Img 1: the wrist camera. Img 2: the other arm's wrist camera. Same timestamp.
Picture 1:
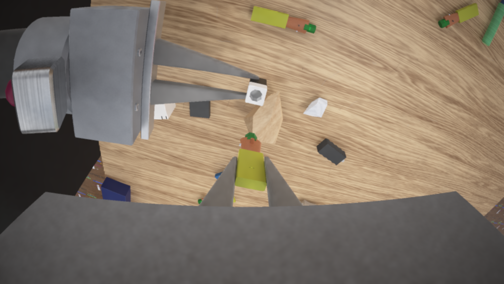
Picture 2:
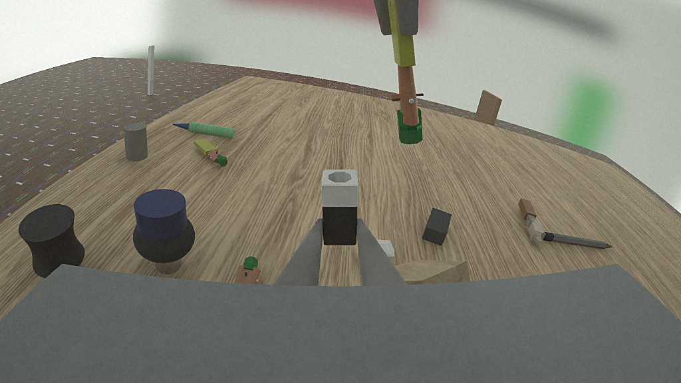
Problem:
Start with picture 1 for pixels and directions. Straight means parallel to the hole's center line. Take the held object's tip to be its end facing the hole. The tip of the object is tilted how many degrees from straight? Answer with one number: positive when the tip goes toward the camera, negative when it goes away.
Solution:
-8.0°
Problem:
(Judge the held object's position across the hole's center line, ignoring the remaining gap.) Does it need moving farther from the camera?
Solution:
No.
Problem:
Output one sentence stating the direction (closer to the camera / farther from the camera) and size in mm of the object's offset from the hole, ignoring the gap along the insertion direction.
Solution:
The object is 23 mm farther from the camera.
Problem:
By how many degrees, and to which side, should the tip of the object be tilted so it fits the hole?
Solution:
2.3° to the right
